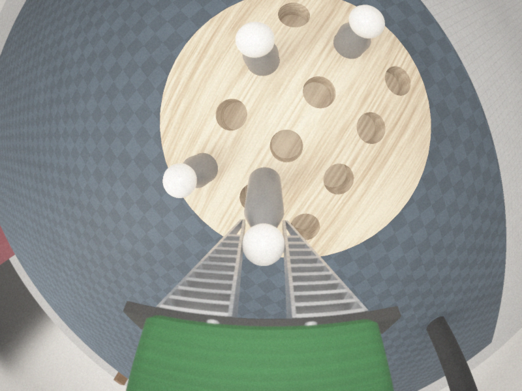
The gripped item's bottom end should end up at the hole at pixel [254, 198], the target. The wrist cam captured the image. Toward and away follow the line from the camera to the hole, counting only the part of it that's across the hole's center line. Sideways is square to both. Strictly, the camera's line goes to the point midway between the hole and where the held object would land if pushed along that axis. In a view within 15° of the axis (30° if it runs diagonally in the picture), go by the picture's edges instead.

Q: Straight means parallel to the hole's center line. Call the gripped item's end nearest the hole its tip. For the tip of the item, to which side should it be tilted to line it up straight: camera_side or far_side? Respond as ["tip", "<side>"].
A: ["tip", "far_side"]
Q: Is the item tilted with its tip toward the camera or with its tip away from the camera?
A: It's tilted 13.5° with its tip toward the camera.
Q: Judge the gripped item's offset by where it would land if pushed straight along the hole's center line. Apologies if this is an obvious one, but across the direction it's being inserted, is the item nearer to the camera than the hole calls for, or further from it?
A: nearer
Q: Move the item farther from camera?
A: Yes
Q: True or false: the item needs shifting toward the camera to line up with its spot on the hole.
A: False
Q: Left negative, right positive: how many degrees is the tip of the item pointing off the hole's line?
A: -10.6°
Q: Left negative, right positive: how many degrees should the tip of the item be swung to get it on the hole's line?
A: 10.6°
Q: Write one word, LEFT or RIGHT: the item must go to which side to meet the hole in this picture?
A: LEFT
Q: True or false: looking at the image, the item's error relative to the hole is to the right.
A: True
